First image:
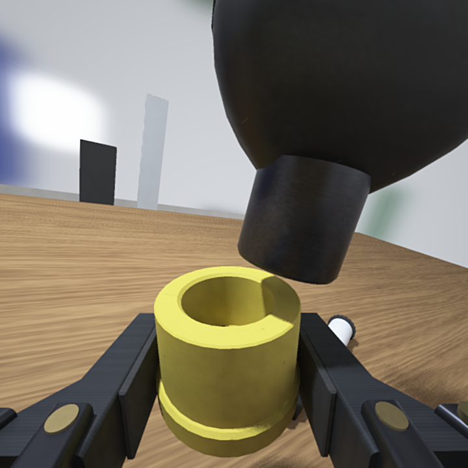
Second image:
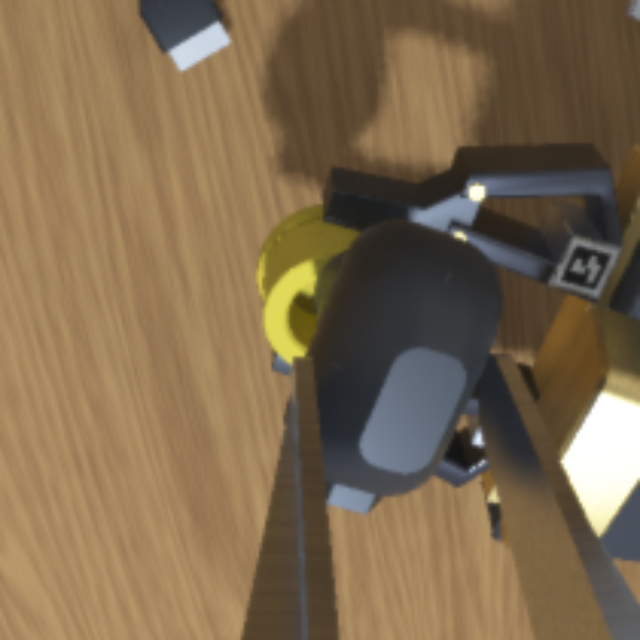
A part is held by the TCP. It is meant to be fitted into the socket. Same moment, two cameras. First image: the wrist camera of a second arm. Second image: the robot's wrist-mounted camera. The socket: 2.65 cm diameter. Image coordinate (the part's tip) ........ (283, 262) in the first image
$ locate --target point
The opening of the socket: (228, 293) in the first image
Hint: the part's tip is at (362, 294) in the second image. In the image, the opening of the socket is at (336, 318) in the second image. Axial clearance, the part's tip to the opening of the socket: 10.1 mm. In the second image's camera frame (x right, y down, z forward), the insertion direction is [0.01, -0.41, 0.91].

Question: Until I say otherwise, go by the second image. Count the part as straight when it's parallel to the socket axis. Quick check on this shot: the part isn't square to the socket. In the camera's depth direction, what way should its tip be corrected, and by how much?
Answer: Toward the camera, 14°

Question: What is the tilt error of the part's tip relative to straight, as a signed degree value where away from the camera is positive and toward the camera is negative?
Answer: +14°

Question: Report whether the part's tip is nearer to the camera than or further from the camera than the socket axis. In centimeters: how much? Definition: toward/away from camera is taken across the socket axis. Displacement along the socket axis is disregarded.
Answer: 1.25 cm nearer

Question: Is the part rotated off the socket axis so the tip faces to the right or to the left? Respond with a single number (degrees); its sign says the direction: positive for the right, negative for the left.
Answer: -3
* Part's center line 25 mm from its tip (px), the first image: (313, 166)
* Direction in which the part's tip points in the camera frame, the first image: [-0.24, 0.95, 0.20]
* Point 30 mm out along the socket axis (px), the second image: (345, 383)
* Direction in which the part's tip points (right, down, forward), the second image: [0.00, -0.17, 0.99]
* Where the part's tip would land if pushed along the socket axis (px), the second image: (358, 274)
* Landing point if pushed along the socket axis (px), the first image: (281, 296)

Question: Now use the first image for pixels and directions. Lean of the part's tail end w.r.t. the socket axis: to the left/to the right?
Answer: Right

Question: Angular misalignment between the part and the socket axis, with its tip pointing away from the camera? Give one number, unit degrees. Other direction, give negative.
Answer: -5

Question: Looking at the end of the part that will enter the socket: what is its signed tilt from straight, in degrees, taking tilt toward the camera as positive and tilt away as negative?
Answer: 5°
